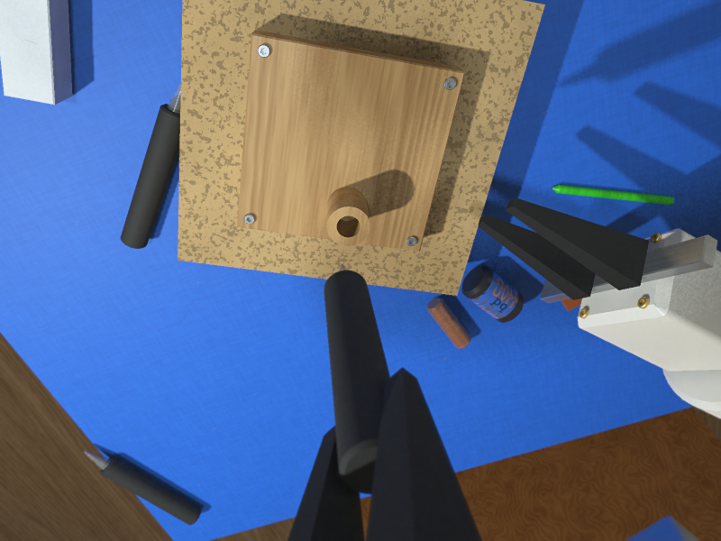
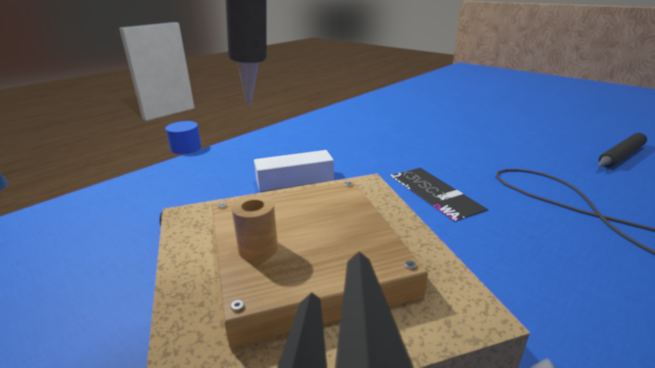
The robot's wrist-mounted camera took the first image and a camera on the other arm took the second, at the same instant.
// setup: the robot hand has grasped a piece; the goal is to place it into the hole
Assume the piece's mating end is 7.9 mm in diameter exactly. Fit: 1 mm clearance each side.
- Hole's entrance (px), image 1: [348, 226]
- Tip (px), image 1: [341, 266]
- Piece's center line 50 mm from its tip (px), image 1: [354, 342]
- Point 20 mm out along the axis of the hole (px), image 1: [350, 248]
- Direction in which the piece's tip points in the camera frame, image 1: [-0.10, -0.41, 0.90]
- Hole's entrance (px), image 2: [252, 205]
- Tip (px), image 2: [248, 105]
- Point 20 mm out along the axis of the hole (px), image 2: [247, 163]
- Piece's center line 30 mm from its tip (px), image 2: [246, 23]
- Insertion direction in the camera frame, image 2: [0.02, 0.88, 0.48]
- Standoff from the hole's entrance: 42.8 mm
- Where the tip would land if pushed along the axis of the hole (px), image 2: [259, 199]
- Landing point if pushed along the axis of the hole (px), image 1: [339, 217]

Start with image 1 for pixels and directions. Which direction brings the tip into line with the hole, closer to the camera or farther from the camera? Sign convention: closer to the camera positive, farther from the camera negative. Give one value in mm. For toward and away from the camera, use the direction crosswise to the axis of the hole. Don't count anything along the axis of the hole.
-4.5

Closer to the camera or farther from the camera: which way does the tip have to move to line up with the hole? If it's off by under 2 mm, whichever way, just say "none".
Farther

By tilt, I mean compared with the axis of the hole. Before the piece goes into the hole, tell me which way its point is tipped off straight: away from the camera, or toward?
Away

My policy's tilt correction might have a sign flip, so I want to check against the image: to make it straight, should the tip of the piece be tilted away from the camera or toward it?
The tip should be tilted toward the camera.

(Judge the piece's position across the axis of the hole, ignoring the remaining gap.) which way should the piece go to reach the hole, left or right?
right

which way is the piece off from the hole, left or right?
left
